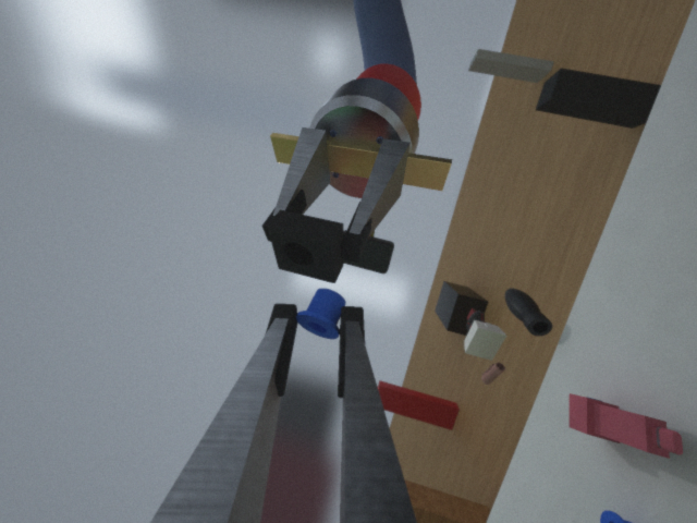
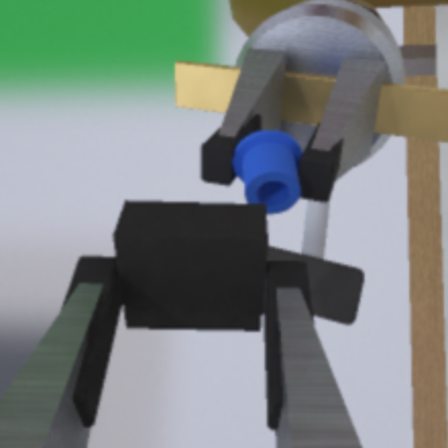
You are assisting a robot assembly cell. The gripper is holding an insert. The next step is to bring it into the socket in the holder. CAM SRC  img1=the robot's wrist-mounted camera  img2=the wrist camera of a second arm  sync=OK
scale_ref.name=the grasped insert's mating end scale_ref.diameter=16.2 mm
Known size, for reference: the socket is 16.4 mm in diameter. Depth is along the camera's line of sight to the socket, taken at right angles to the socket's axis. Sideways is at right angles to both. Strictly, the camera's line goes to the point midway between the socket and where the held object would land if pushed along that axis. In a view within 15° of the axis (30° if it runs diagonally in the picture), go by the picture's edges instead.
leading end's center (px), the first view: [331, 297]
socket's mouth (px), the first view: [297, 256]
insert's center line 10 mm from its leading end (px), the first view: [322, 314]
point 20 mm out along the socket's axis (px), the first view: [278, 285]
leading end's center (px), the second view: [272, 194]
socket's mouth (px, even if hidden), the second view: [189, 246]
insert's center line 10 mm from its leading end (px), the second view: [269, 172]
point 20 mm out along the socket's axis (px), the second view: [194, 203]
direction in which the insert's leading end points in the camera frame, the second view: [0.05, 0.64, -0.77]
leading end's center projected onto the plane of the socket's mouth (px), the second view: [275, 220]
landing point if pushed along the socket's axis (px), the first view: [339, 279]

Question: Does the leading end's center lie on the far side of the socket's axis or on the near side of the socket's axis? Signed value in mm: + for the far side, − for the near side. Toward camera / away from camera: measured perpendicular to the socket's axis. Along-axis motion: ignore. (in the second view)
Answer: -9.7

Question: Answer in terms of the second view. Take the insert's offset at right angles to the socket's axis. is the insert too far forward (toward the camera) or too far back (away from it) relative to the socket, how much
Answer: too far forward, 9.7 mm

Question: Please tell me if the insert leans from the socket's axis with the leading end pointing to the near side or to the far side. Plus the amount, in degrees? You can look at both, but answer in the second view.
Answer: 6 degrees to the far side

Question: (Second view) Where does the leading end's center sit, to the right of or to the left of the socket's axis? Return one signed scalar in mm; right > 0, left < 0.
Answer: +23.2

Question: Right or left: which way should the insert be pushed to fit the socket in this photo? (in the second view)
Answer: It should be pushed to the left.
